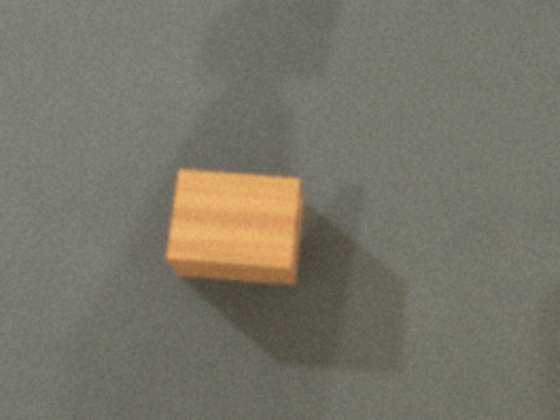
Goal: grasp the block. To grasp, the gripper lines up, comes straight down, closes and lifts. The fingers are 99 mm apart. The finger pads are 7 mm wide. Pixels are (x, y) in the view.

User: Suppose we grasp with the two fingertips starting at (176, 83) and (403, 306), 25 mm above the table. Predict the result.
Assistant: The fingers miss it, and close on air.
